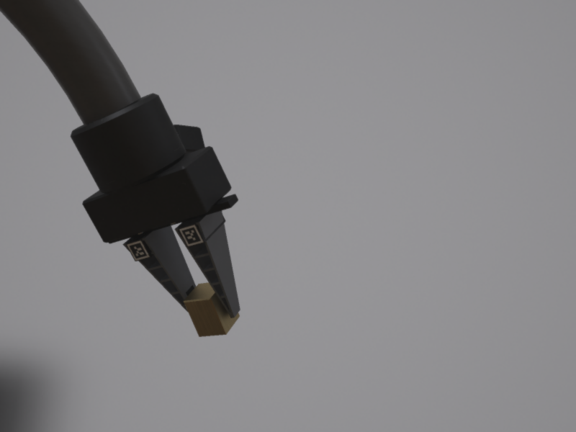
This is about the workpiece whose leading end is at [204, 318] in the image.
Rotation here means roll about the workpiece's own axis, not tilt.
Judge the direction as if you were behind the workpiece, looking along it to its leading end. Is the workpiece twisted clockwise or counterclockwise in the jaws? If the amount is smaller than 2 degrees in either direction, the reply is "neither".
Counterclockwise

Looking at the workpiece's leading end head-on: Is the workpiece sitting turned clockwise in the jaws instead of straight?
Yes

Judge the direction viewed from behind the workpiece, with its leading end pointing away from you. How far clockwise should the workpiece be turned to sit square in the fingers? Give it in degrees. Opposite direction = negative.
5

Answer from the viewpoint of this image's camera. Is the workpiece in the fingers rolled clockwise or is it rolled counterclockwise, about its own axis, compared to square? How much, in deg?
5 degrees clockwise
